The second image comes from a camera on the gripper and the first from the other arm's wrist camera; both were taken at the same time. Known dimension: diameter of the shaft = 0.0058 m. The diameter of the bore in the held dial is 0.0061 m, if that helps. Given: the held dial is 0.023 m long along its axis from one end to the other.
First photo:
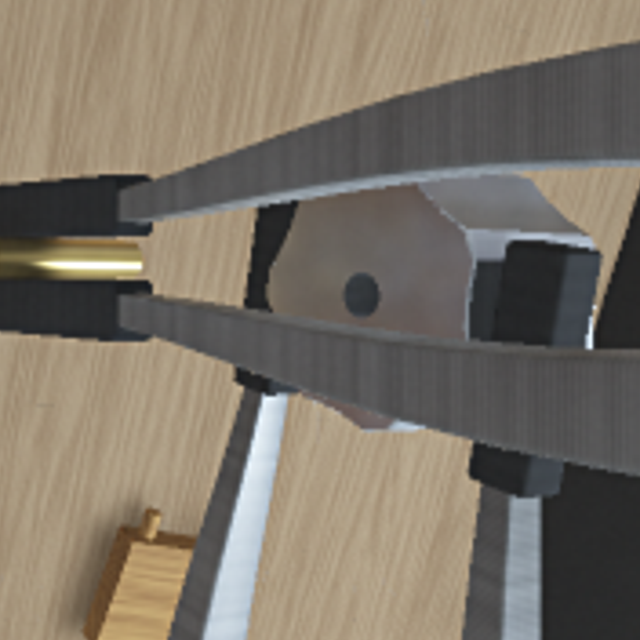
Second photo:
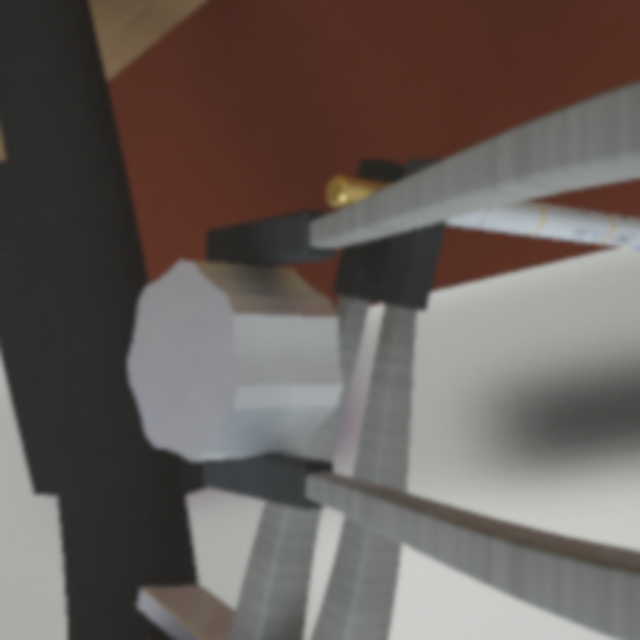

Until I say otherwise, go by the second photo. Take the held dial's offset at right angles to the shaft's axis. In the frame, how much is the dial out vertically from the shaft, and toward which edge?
33.8 mm, toward the bottom edge
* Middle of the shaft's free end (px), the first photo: [133, 260]
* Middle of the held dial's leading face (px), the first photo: [361, 295]
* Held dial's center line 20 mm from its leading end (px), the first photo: [465, 297]
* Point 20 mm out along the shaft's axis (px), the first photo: [234, 262]
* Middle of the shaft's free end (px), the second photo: [334, 191]
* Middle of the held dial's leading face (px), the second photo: [279, 361]
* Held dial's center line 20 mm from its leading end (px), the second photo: [194, 360]
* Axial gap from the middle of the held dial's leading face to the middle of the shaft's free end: 12.1 mm
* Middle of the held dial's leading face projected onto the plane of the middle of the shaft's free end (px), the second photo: [326, 361]
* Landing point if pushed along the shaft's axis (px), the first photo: [292, 295]
